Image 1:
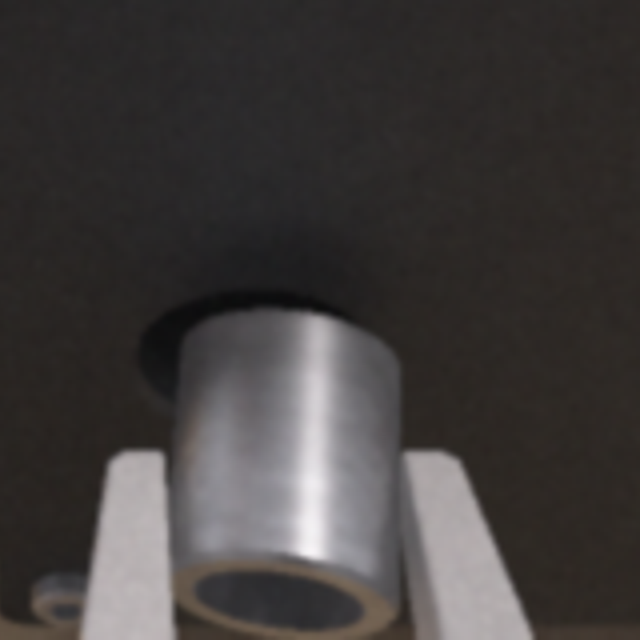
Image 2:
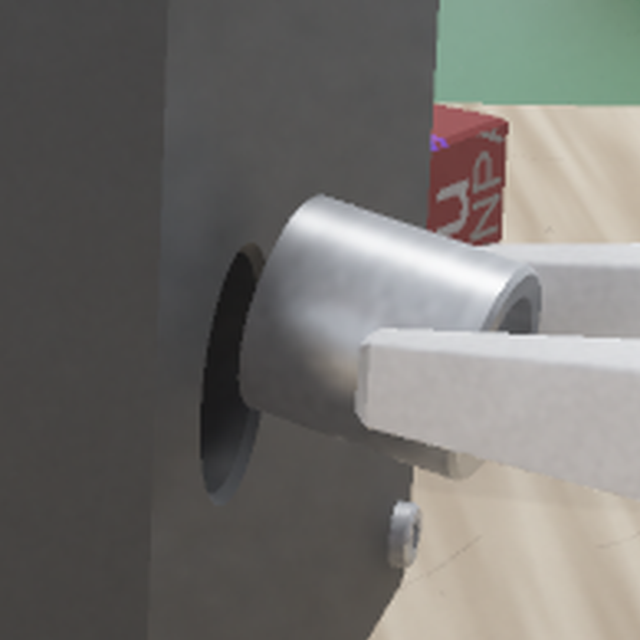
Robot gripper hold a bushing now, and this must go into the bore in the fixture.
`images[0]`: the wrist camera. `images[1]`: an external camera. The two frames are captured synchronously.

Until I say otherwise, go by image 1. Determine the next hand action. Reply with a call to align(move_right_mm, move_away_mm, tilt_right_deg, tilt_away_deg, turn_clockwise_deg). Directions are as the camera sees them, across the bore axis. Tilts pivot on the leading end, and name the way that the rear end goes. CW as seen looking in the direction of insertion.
align(-2.6, 4.0, 10, -9, 0)
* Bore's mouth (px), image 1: (249, 363)
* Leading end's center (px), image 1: (289, 360)
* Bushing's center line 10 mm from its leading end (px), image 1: (282, 526)
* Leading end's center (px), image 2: (288, 302)
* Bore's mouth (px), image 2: (236, 373)
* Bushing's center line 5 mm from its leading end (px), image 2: (362, 327)
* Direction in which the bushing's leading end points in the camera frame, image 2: [-0.91, -0.30, 0.28]
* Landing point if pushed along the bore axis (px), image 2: (248, 297)
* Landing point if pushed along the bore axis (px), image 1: (285, 325)
